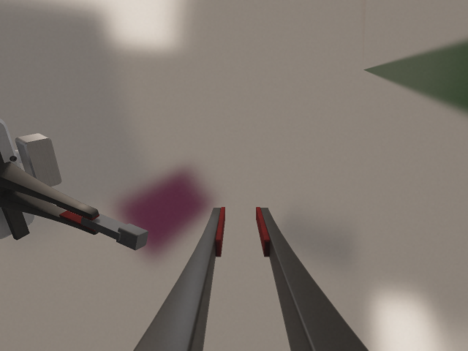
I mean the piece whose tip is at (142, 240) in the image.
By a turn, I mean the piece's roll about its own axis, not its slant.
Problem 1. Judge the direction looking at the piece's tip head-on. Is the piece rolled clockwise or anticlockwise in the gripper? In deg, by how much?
clockwise, 19 degrees
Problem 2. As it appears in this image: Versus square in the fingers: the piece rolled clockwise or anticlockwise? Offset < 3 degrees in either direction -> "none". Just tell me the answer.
clockwise
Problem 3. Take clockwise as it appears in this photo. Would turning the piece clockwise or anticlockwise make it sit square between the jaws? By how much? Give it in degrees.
anticlockwise, 19 degrees
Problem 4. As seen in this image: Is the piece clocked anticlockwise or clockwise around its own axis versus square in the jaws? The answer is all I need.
clockwise
